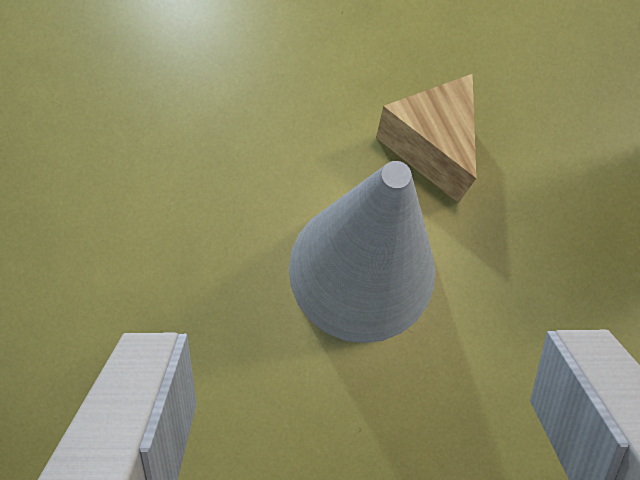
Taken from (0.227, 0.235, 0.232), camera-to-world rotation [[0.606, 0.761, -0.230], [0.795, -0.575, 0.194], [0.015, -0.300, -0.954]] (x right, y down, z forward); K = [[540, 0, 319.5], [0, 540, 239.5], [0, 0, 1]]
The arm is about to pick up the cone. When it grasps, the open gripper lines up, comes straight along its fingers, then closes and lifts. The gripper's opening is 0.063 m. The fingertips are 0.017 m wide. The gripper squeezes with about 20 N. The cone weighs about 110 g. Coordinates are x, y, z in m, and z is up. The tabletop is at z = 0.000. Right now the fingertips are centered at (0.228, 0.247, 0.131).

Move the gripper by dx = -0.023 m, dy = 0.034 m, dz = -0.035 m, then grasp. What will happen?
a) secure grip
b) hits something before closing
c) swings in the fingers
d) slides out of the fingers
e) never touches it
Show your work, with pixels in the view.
Open fingertips: (280, 229) and (517, 228)
Their height above the table: 0.096 m
Way in: clear.
Between the pads: nothing. They close 0.005 m short of it.
Answer: e

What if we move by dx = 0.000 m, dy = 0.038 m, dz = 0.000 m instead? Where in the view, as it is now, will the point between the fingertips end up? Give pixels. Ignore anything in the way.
(516, 249)
